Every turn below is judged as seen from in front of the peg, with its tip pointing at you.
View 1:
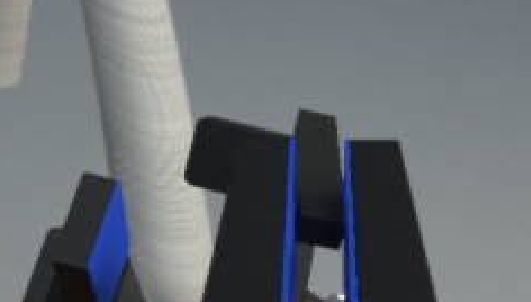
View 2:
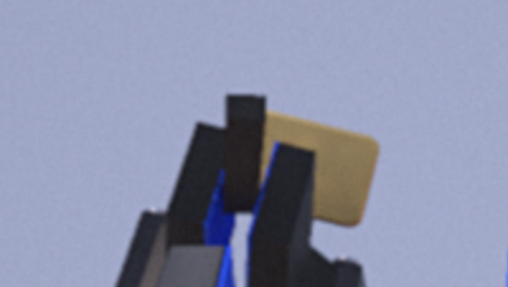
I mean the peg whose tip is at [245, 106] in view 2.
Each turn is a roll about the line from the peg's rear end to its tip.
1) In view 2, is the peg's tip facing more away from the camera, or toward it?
Toward
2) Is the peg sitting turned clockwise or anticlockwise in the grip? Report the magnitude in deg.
Anticlockwise, 14°
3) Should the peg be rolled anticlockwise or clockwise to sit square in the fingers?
Clockwise
